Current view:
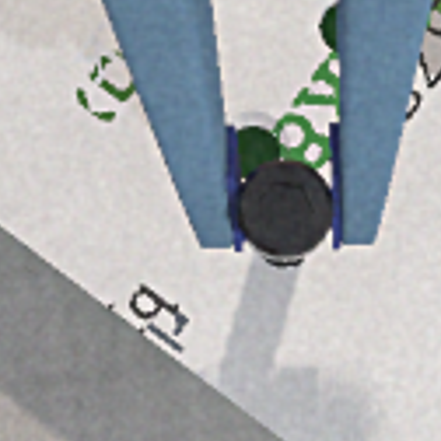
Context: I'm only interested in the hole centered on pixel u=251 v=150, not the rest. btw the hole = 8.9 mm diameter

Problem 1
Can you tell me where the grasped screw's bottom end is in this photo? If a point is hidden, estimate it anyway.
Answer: (281, 243)
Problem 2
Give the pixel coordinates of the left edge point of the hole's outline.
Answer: (223, 150)
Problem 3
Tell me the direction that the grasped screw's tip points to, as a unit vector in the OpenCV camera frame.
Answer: [-0.03, -0.02, 1.00]
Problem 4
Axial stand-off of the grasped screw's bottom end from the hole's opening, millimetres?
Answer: Unclear when looking along the axis: probably 0 to 11 mm. A look from the side would help.
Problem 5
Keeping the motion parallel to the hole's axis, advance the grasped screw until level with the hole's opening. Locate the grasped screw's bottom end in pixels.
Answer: (281, 243)
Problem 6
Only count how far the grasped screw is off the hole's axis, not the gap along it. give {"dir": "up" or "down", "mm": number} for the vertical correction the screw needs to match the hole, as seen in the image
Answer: {"dir": "up", "mm": 14.6}
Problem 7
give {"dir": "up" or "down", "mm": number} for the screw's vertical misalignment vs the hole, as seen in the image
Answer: {"dir": "down", "mm": 14.6}
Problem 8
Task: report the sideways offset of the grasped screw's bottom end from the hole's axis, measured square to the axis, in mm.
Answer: 15.4
